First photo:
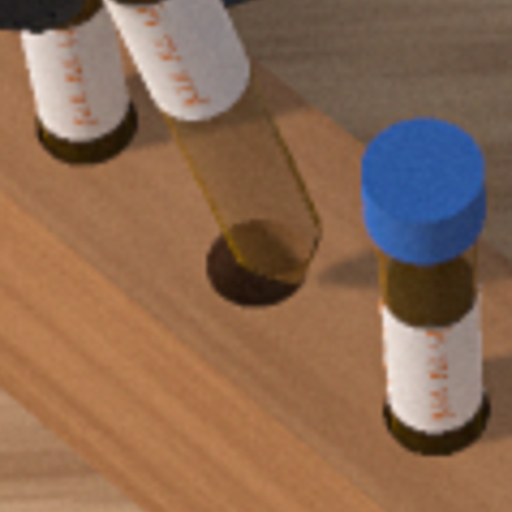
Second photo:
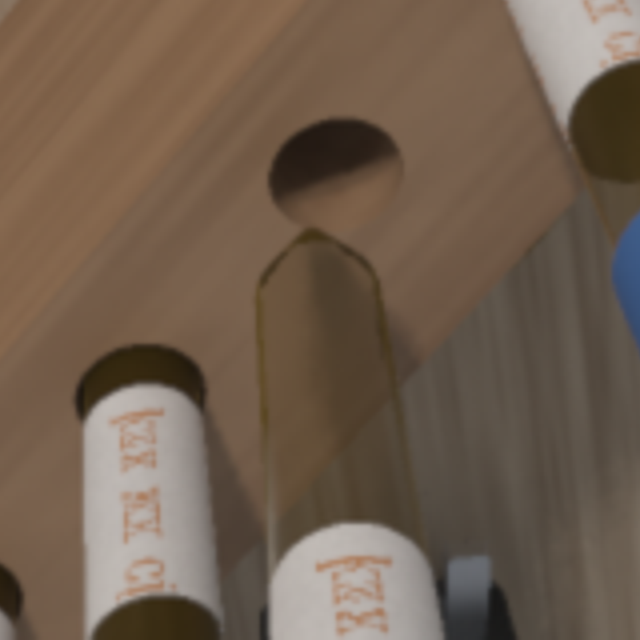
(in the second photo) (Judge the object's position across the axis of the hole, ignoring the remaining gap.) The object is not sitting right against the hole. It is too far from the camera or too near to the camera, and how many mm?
Too far from the camera, by 4.6 mm.
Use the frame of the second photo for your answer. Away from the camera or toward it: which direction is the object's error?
Away from the camera.
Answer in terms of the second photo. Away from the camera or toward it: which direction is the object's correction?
Toward the camera.
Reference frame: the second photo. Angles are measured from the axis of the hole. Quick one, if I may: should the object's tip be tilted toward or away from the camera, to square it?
Toward
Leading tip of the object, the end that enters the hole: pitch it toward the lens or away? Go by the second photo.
Toward the lens
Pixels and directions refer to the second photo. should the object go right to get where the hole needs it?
yes
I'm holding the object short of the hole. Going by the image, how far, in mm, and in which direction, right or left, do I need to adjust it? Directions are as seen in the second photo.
3.6 mm, right
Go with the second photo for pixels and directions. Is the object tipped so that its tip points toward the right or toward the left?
Its tip points toward the right.
